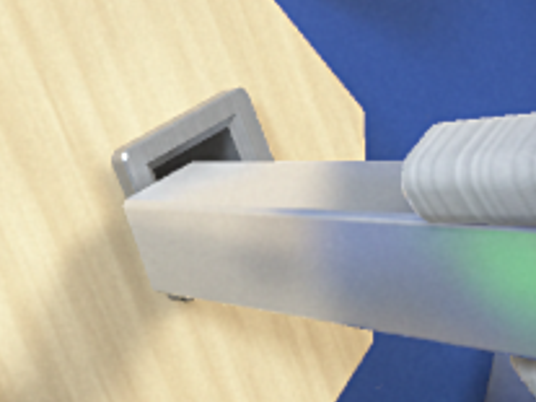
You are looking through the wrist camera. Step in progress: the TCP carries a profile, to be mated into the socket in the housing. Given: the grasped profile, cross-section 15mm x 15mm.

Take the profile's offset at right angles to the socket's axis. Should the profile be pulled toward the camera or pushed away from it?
pushed
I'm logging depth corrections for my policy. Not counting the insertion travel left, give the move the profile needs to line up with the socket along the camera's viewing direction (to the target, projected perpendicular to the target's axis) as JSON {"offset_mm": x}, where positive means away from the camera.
{"offset_mm": 9.6}
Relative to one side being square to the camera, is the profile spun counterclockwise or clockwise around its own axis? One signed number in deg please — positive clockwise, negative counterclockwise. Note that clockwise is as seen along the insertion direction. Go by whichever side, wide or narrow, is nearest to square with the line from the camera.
-29.3
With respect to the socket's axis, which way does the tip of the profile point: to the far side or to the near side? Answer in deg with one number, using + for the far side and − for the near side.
-3.9
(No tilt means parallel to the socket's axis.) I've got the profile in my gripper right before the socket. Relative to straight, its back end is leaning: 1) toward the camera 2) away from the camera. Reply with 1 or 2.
2
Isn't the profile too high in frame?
No
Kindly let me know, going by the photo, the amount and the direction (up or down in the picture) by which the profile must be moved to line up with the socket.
Up, 5.0 mm
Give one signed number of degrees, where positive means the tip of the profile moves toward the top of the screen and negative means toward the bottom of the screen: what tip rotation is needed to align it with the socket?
-2.0
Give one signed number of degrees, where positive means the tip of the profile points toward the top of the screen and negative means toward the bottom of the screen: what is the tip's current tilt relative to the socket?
2.0
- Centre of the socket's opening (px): (215, 193)
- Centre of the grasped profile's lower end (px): (175, 226)
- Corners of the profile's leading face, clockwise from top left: (121, 201), (196, 159), (226, 249), (154, 295)
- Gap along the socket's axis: 3.1 mm
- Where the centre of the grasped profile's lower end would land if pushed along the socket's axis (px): (163, 226)
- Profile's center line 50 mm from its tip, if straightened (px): (466, 235)
